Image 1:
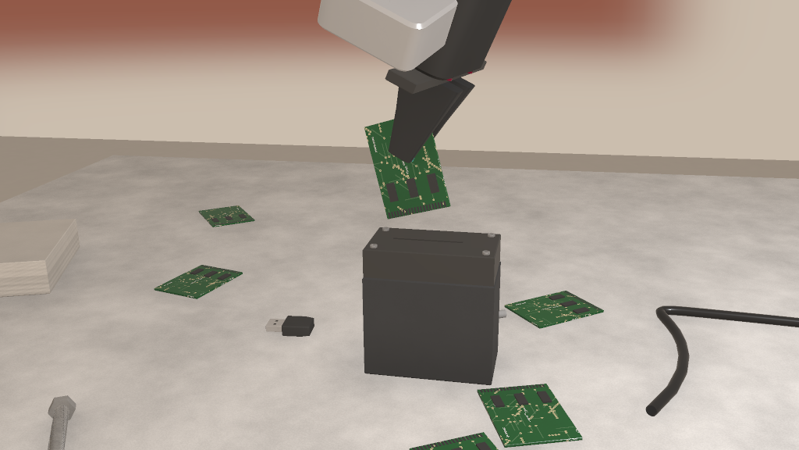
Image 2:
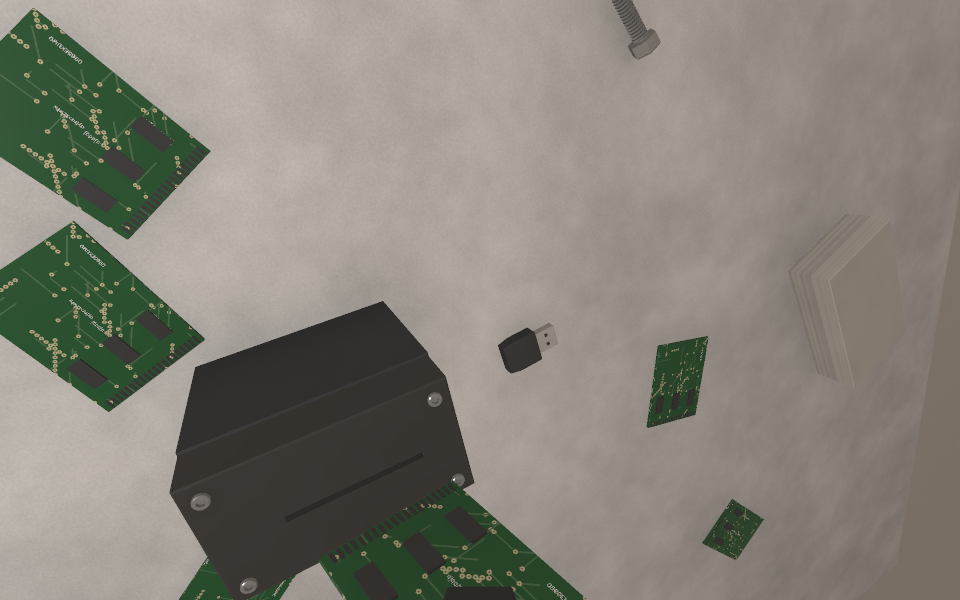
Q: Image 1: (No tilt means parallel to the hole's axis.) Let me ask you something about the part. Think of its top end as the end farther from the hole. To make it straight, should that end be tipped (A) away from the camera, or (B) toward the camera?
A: B
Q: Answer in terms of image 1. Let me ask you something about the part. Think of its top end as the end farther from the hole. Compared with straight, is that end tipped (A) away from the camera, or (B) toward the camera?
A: A
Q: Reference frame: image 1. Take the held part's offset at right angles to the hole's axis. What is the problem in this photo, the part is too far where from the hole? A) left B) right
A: A
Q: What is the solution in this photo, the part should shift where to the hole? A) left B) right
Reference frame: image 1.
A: B
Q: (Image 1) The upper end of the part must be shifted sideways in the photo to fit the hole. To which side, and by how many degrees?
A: Right, 14°
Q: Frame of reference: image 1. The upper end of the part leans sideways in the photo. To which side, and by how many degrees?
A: Left, 14°
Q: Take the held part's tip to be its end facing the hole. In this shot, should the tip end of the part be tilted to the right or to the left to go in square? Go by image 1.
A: It should be tilted to the left.
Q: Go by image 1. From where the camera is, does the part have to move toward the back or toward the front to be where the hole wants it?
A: front
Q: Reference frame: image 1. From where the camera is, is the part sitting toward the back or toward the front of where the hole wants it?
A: back
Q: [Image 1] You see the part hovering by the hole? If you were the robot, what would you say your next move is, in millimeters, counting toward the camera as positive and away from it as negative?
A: +3 mm
